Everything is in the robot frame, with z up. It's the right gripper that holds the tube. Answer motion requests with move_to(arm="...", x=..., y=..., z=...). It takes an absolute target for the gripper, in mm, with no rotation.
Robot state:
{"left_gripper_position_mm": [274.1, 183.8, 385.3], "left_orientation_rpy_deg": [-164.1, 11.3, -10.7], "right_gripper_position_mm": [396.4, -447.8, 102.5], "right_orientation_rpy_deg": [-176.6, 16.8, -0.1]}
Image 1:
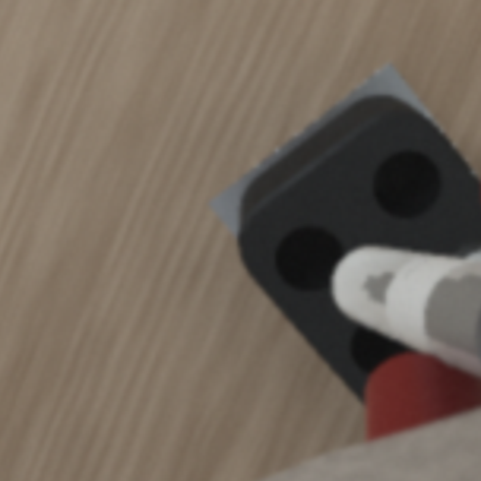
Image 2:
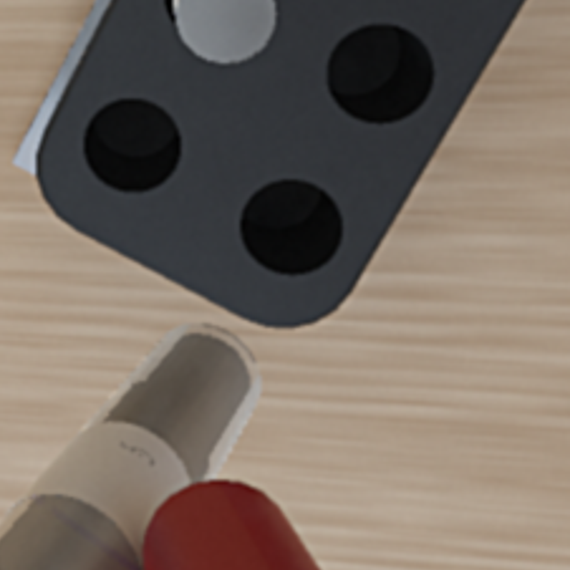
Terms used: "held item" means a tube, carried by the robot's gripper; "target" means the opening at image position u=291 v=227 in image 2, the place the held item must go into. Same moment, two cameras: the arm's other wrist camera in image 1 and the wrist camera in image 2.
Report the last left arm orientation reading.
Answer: [-164.1, 11.3, -10.7]
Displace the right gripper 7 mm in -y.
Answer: move_to(arm="right", x=396.4, y=-454.8, z=102.5)
